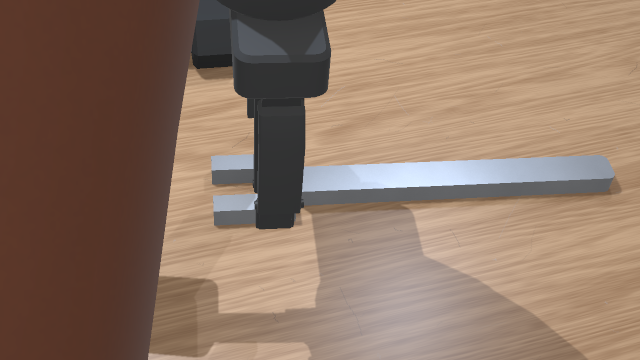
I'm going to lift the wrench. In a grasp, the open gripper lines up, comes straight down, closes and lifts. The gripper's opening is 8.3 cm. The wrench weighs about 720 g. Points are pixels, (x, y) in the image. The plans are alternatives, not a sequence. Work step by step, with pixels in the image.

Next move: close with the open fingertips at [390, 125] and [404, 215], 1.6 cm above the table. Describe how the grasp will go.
Way in: clear.
Between the pads: nothing. They close 0.3 cm short of it.
Answer: The fingers miss it, and close on air.

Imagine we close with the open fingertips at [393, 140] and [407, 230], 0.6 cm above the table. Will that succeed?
Way in: clear.
The fingers overlap it by 0.8 cm from their tips.
Width at the pads: 2.3 cm
Once gripped, the pads press on it head-on.
Weight: about 720 g
Center of mass: [398, 182], 0.2 cm horizontally from the middle of where it's gripped
The pads can hold that.
Answer: Yes.

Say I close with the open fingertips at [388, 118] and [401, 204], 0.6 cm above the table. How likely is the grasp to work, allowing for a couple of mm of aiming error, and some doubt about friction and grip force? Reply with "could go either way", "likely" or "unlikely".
Way in: clear.
The fingers overlap it by 0.7 cm from their tips.
Width at the pads: 2.2 cm
Once gripped, the pads press on it head-on.
Weight: about 720 g
Center of mass: [398, 182], 0.1 cm horizontally from the middle of where it's gripped
The pads can hold that.
Answer: likely
